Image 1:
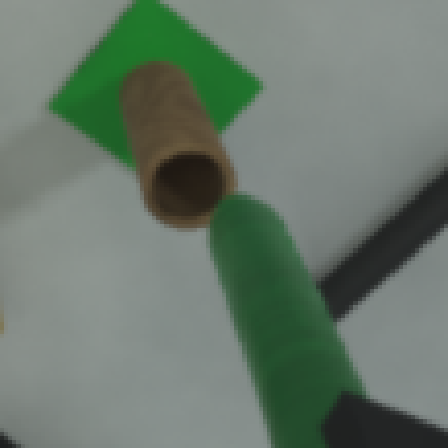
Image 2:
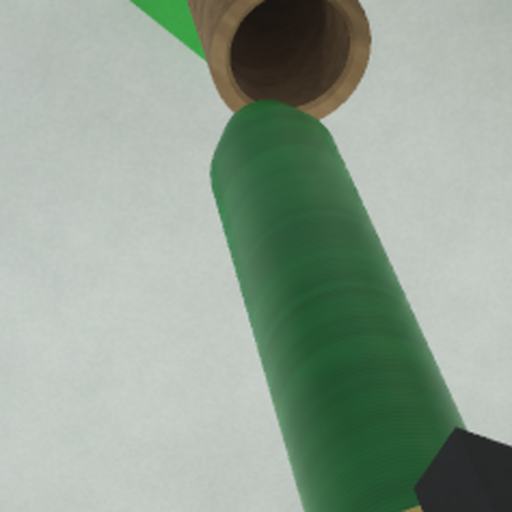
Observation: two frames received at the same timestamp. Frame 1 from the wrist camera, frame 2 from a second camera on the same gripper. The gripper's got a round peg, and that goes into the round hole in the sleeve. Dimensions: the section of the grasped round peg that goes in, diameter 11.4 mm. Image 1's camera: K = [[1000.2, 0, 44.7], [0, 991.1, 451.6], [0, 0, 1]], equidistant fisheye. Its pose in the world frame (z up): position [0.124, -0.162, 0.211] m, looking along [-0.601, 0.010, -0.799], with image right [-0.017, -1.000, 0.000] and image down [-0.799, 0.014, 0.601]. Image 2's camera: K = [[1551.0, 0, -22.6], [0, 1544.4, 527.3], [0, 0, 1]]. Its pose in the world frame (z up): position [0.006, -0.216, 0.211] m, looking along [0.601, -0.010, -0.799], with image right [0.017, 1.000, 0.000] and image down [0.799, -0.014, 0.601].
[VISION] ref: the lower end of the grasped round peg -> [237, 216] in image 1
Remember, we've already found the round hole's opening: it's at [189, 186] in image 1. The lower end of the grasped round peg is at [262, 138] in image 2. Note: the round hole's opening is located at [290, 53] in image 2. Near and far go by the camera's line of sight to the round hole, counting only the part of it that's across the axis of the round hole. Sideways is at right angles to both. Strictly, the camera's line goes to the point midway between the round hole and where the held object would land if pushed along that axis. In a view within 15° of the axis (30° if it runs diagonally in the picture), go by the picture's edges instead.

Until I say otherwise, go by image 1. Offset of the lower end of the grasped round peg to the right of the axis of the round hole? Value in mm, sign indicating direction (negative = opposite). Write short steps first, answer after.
Tip at [237, 216], round hole at [189, 186]
Gap along the axis ≈ 16.9 mm
Pushed straight in, it lands at [220, 176]
Its miss has a component of 32.7 px to the right
Scale that way ≈ 6.03 px/mm
Offset = 32.7 / 6.03 = 5.4 mm
Final answer: +5.4
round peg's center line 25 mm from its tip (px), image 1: [270, 293]
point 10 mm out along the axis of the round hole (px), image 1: [197, 209]
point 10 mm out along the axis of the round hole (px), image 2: [307, 90]
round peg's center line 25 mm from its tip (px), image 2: [308, 263]
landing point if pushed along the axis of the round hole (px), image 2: [238, 72]
